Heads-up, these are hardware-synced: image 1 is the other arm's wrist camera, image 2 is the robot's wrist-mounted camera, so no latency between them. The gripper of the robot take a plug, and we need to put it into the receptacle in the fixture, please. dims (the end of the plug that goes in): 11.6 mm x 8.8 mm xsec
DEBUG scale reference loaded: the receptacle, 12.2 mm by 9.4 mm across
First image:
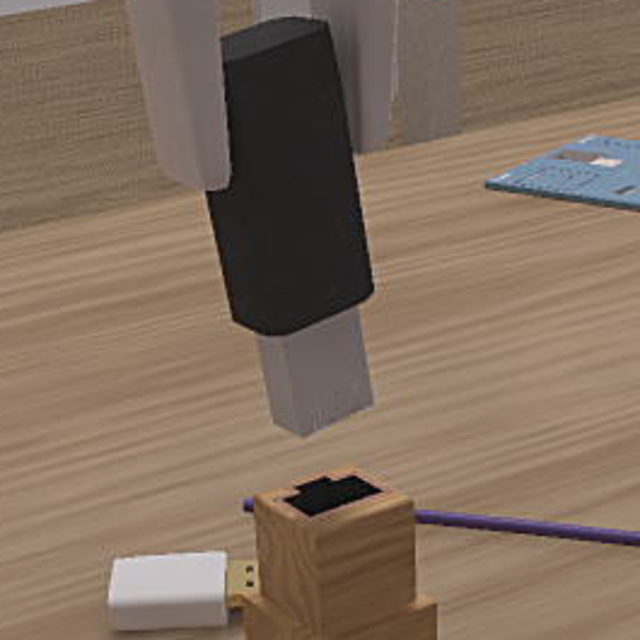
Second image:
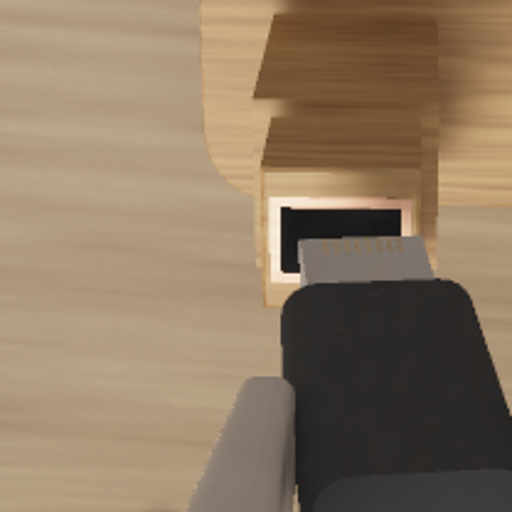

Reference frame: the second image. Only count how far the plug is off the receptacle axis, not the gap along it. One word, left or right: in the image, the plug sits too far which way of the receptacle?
right

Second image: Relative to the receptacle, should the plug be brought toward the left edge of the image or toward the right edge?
It should be brought toward the left edge.

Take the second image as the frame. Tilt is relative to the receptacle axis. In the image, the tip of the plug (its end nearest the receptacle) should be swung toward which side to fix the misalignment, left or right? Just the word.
right

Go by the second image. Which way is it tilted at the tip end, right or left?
left

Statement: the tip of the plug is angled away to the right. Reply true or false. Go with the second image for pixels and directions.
false

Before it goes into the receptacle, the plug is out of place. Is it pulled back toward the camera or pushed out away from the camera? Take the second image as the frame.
Pulled back
